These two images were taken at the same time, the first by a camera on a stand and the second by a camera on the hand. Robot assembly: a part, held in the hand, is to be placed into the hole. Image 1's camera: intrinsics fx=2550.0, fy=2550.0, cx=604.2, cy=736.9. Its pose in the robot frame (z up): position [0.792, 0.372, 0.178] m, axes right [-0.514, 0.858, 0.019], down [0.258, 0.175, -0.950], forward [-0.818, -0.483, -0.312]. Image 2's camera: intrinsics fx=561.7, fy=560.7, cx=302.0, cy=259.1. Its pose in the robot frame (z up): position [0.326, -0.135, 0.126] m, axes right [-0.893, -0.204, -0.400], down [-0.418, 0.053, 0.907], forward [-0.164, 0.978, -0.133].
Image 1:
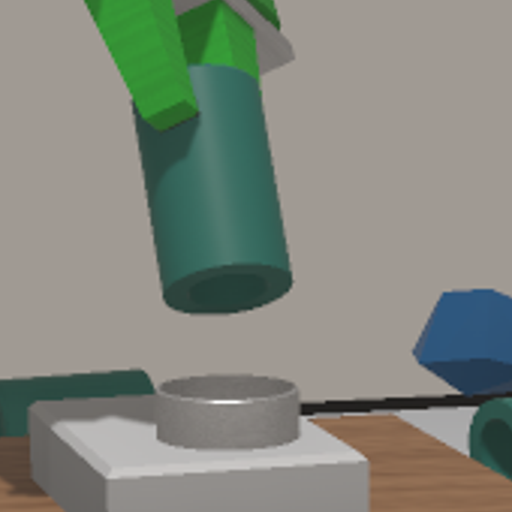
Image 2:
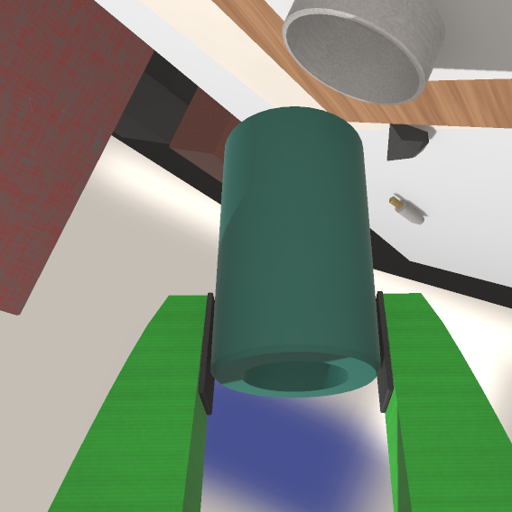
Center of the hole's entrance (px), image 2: [351, 62]
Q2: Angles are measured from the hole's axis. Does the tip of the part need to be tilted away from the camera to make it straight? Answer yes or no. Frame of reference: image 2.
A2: no
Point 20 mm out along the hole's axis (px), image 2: [316, 141]
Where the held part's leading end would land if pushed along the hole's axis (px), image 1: [231, 390]
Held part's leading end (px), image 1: [228, 290]
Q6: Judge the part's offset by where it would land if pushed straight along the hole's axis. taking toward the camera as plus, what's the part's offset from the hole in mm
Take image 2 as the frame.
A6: -3.3 mm
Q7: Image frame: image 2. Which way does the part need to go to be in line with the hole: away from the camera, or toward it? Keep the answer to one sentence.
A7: It needs to go toward the camera.
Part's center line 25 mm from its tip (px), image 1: [211, 191]
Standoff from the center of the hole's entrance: 24.0 mm
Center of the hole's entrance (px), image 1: [226, 387]
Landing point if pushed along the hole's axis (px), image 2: [336, 63]
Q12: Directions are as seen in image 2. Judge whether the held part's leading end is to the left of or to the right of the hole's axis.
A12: Left
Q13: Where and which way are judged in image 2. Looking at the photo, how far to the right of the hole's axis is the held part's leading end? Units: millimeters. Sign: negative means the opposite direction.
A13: -3.1
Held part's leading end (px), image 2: [294, 155]
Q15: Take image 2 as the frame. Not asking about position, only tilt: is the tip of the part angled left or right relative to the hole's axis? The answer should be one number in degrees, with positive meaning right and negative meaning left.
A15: -20
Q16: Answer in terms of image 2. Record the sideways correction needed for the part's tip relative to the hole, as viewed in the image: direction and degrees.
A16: Right, 20°
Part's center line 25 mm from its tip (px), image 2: [294, 253]
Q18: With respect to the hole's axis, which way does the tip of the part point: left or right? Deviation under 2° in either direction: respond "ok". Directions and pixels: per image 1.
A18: Right
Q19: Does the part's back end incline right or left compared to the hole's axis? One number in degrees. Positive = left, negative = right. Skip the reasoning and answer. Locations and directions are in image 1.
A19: +7
